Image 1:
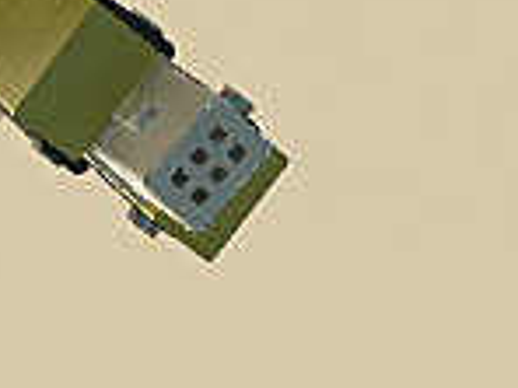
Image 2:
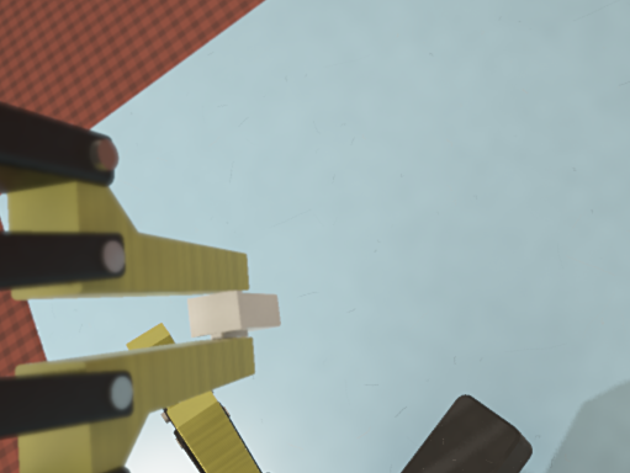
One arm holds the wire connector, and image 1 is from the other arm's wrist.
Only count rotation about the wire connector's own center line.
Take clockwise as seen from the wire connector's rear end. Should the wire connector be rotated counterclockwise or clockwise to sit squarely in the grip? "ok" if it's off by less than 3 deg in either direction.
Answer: Clockwise

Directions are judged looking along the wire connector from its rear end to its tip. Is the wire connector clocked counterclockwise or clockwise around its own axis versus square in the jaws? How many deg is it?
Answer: Counterclockwise, 5 deg

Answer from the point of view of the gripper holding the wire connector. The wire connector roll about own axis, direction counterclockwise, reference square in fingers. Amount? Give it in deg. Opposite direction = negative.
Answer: 5
